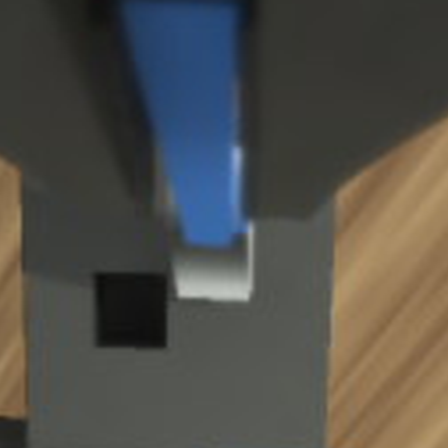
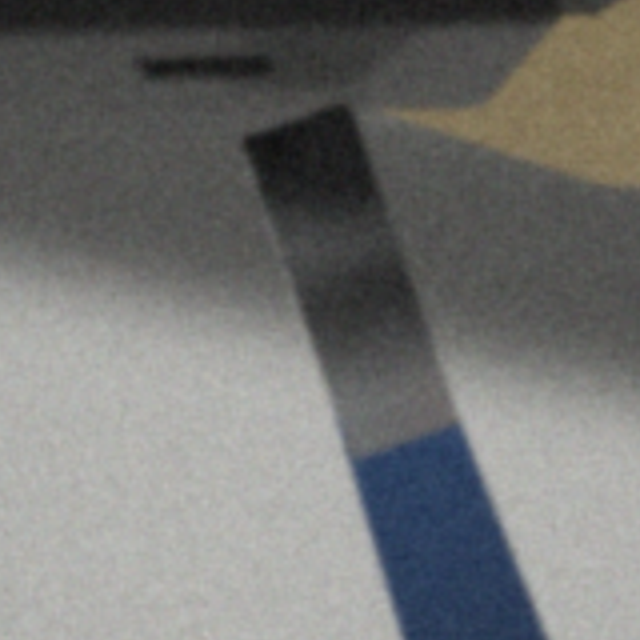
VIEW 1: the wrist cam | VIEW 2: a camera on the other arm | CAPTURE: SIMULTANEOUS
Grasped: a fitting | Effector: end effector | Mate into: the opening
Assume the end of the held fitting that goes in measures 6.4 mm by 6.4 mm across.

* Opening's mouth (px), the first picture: (130, 310)
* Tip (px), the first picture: (216, 264)
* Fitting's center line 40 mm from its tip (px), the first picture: (197, 58)
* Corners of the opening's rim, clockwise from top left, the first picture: (93, 271), (167, 273), (166, 349), (94, 347)
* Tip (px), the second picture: (294, 129)
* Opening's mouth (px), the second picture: (204, 67)
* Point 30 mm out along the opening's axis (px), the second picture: (223, 637)
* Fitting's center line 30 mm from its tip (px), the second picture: (465, 618)
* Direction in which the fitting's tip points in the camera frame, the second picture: [-0.33, -0.94, -0.07]
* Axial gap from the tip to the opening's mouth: 2.3 mm
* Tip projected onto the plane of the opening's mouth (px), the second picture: (293, 88)
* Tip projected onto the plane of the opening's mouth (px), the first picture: (215, 263)
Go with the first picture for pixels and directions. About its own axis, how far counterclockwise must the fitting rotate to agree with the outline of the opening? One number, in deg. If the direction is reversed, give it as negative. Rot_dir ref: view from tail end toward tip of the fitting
2
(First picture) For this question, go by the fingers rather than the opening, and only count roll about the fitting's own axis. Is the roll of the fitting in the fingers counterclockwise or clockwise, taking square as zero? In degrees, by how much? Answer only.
Clockwise, 2°
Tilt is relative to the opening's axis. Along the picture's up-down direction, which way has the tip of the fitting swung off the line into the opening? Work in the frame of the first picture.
Downward
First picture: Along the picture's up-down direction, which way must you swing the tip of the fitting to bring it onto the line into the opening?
Upward
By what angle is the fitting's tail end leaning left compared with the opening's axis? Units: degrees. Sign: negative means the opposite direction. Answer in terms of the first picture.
3
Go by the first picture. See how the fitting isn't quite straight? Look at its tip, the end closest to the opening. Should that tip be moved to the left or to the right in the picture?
Left
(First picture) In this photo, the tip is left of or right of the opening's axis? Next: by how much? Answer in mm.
Right, 8.0 mm
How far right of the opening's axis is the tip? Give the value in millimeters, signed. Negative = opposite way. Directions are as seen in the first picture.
8.0
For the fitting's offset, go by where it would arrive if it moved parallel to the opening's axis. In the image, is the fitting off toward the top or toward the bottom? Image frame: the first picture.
Top
